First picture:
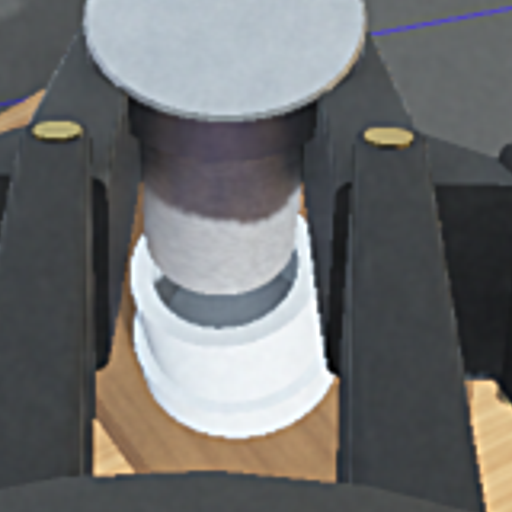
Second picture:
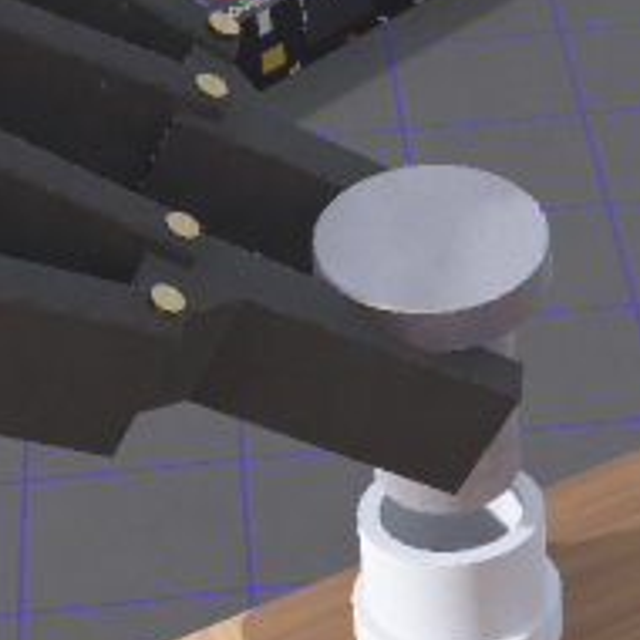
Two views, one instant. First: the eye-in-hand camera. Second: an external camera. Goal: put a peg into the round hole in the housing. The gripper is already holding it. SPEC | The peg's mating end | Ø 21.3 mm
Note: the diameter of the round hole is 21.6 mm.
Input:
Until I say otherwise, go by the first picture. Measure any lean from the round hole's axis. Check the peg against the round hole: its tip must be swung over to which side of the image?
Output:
Right
